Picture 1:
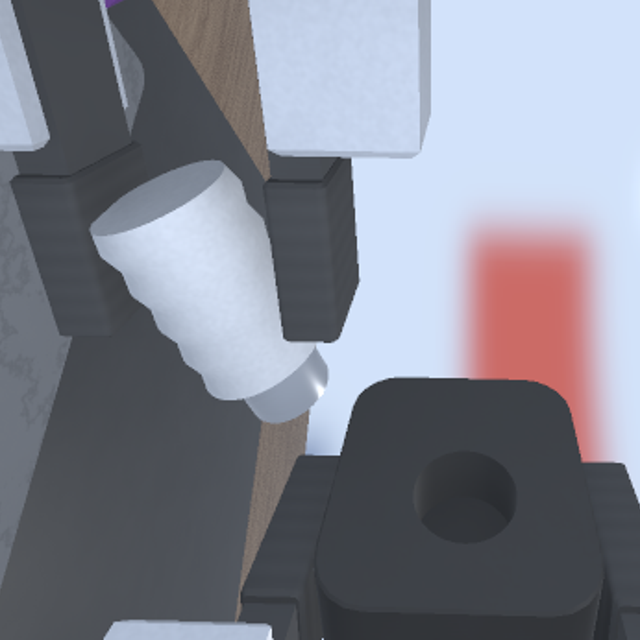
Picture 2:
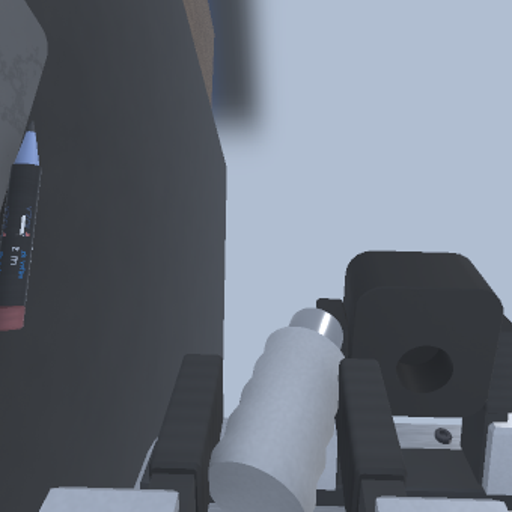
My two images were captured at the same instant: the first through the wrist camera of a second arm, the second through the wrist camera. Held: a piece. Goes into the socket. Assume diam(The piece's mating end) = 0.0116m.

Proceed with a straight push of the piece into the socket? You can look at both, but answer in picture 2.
No. Tilt the piece's back end 20° to the right, pivoting on its tip. Move the piece 21 mm to the right and 20 mm further from the camera. Then guide it straight in.
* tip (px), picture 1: [293, 390]
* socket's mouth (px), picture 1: [465, 493]
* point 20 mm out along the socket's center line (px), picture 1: [468, 367]
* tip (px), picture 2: [317, 328]
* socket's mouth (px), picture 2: [424, 369]
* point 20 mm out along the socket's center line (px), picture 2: [455, 450]
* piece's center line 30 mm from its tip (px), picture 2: [266, 468]
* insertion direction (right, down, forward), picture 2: [0.01, -0.28, 0.96]
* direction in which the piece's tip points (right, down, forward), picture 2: [0.32, -0.37, 0.87]
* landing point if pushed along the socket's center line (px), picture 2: [316, 317]
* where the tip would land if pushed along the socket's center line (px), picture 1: [295, 410]
